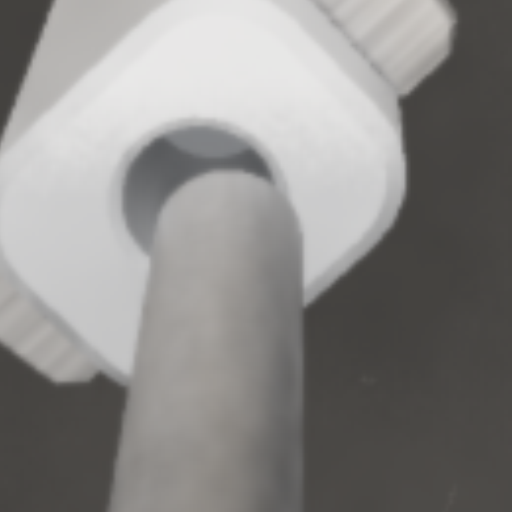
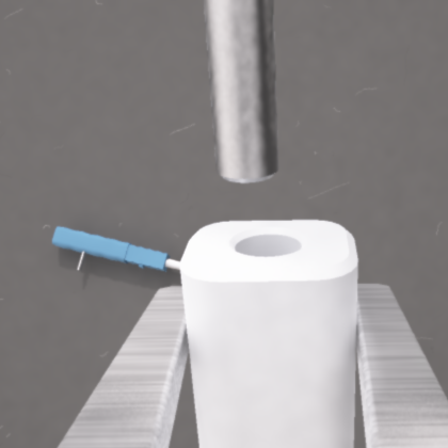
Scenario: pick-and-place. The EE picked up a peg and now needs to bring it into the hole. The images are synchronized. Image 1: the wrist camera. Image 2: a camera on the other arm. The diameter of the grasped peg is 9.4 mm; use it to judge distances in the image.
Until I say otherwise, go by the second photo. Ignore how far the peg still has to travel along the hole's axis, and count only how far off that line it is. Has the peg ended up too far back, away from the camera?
Yes
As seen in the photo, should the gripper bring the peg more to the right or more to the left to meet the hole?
It should bring it more to the right.
